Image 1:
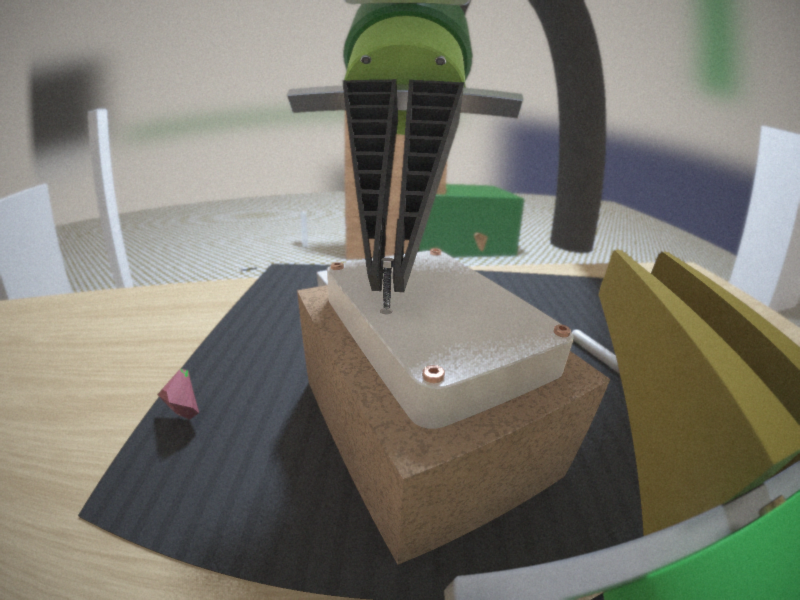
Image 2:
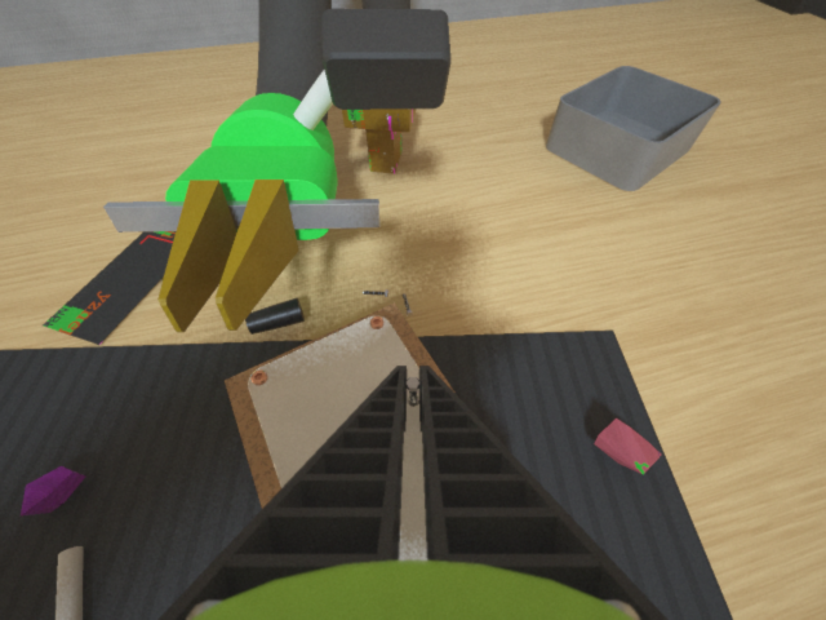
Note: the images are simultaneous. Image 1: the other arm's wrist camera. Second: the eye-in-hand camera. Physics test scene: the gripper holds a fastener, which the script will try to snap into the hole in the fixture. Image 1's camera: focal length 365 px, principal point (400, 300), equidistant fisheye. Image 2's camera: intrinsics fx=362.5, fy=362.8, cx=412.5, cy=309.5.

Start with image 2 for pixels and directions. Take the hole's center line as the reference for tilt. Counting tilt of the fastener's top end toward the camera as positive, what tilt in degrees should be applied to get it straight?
-3.0°
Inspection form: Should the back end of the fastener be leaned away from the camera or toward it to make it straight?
The back end should be leaned 3.0° away from the camera.
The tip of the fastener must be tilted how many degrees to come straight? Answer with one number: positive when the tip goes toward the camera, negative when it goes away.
+3.0°
